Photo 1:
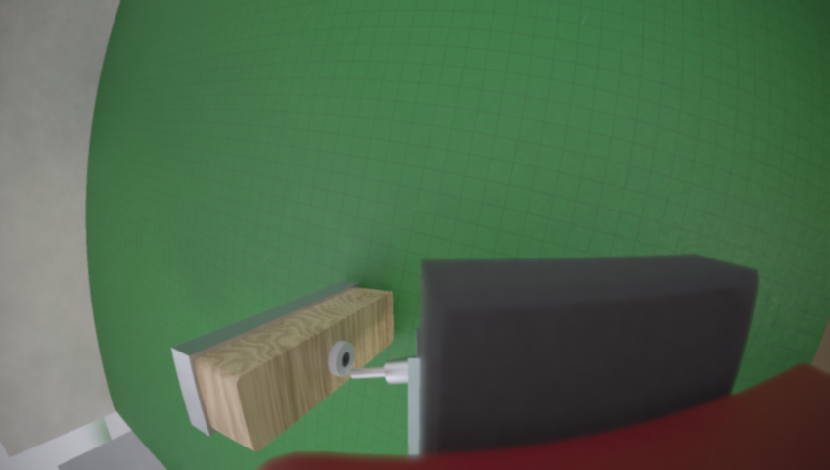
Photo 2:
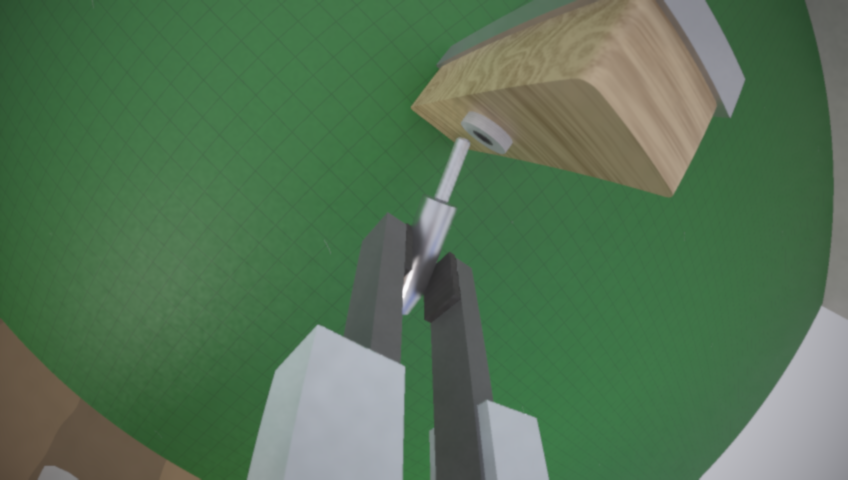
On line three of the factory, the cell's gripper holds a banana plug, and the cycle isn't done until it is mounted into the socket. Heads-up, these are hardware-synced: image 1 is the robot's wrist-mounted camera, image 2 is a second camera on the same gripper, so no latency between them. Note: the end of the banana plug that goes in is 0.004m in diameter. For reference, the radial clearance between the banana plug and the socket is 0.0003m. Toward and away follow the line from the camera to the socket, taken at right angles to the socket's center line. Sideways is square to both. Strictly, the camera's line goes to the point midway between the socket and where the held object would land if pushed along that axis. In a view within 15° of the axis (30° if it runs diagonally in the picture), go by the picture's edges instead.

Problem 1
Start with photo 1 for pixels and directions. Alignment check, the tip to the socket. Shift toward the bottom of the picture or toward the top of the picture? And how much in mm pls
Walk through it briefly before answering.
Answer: Tip at (352, 373), socket at (345, 359)
Gap along the axis ≈ 4.0 mm
Pushed straight in, it lands at (344, 371)
Its miss has a component of 12.1 px toward the bottom of the picture
Scale that way ≈ 2.37 px/mm
Offset = 12.1 / 2.37 = 5.1 mm
=> Up, 5.1 mm

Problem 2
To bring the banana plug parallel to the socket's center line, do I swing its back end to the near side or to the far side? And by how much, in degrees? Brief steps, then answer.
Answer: Tip at (352, 373)
20 mm back along its center line: (395, 371)
If it were straight, that would be at (397, 383)
The difference has a component of 2.5 px to the near side
At about 0.95 px/mm, that's 2.5 / 0.95 = 2.6 mm
Its back end leans asin(2.6 / 20) = 7° that way, so its tip points to the far side
=> Far side, 7°

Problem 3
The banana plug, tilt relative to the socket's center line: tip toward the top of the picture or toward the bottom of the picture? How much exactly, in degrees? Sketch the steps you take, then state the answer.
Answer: Tip at (352, 373)
20 mm back along its center line: (395, 371)
If it were straight, that would be at (397, 383)
The difference has a component of 12.0 px toward the top of the picture
At about 2.55 px/mm, that's 12.0 / 2.55 = 4.7 mm
Its back end leans asin(4.7 / 20) = 14° that way, so its tip points toward the bottom of the picture
=> Down, 14°

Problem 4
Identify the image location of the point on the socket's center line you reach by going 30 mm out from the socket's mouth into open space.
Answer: (413, 373)

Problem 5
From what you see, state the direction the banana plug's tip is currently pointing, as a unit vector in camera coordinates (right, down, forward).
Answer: [-0.90, 0.23, 0.37]

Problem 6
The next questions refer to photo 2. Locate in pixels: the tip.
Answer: (464, 139)

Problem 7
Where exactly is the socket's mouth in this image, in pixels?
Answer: (482, 138)

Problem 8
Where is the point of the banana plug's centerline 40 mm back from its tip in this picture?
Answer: (412, 273)

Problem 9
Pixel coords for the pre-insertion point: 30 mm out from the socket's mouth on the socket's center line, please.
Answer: (420, 225)

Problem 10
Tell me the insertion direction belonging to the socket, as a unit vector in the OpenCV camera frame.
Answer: [0.58, -0.81, -0.10]

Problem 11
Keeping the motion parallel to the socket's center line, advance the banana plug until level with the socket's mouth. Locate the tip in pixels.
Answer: (472, 127)

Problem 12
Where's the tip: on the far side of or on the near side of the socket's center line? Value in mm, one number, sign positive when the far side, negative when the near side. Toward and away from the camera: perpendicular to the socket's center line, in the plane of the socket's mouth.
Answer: -3.4

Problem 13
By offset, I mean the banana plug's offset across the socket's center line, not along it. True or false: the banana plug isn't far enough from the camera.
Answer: True

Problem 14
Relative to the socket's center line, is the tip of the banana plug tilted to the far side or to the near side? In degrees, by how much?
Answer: Near side, 6°
